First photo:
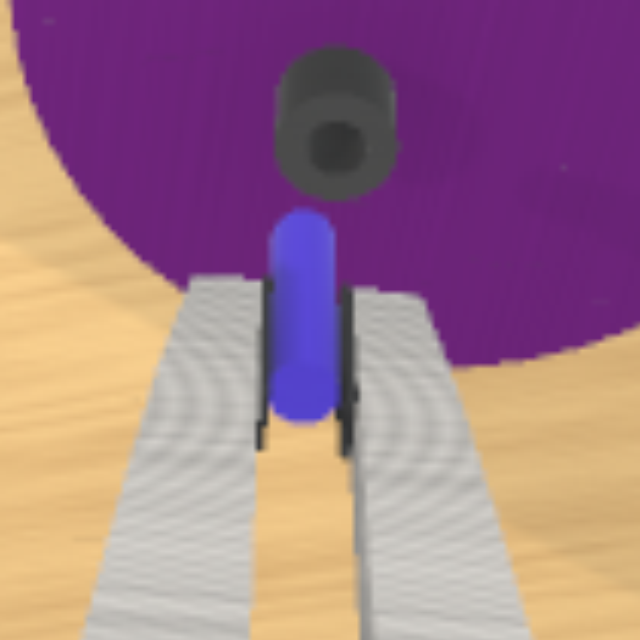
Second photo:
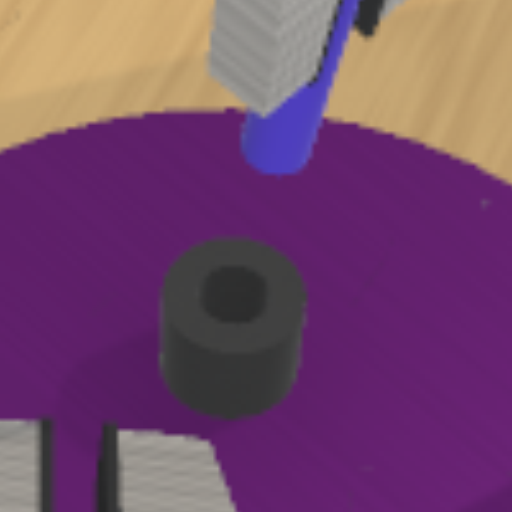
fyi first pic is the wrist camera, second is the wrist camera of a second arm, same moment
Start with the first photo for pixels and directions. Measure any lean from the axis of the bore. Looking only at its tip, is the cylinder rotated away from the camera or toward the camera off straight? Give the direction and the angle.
Away from the camera, 8°
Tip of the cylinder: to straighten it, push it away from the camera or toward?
Toward
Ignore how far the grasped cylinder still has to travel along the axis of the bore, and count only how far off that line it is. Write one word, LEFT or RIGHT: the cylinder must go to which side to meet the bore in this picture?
RIGHT
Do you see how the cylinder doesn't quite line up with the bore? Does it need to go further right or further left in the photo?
It needs to go further right.
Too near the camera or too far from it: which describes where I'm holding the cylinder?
Too near the camera.
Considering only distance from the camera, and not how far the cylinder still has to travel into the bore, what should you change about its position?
Move it farther from the camera
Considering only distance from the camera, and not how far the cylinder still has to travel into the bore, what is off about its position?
It is too close to the camera
